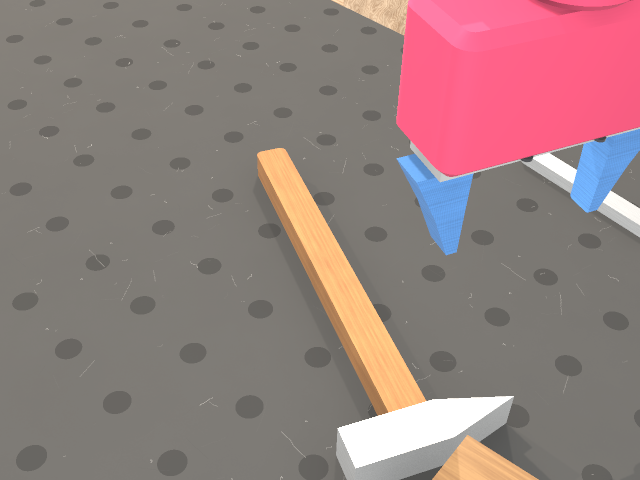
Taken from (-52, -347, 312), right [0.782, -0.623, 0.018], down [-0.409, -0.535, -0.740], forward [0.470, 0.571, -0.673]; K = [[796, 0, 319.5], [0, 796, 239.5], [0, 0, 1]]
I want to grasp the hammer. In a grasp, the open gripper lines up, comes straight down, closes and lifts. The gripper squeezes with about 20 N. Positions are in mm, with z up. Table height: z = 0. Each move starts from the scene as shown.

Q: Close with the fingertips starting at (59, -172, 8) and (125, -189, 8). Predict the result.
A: A finger hits the hammer on the way in.

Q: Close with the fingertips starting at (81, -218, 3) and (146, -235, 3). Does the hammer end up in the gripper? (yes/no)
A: no

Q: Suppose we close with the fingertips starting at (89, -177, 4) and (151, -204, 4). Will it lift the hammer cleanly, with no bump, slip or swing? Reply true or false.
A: true

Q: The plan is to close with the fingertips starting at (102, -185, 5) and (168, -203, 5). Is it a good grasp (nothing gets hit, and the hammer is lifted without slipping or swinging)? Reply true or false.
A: true

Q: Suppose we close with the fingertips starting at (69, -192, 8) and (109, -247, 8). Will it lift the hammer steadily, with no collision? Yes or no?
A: No
